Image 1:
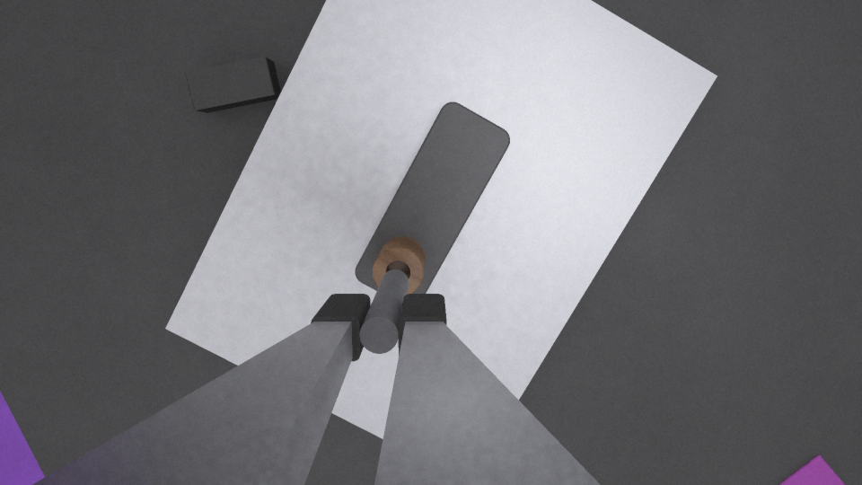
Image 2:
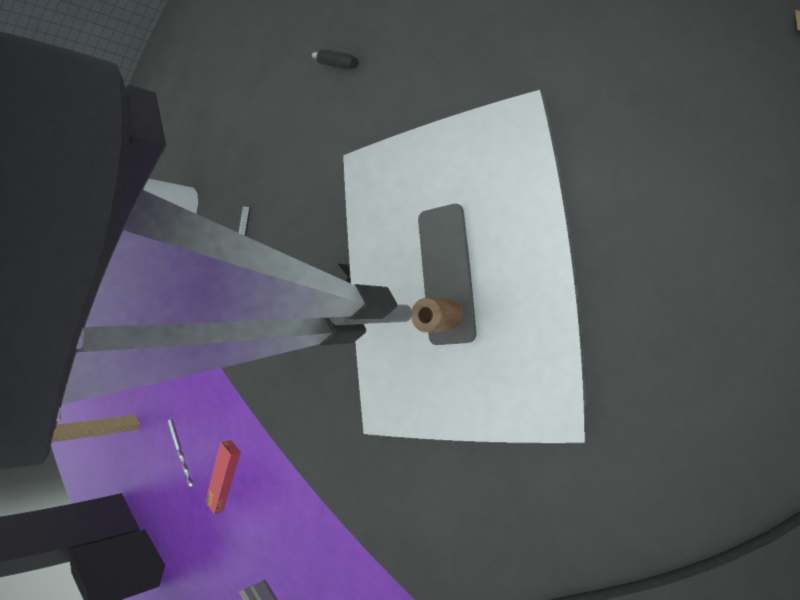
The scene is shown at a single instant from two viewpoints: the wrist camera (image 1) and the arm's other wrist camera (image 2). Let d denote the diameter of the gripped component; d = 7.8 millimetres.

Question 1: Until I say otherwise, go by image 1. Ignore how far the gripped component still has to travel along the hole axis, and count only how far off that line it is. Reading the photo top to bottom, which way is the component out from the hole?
Toward the top
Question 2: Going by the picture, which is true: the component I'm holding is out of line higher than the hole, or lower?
higher
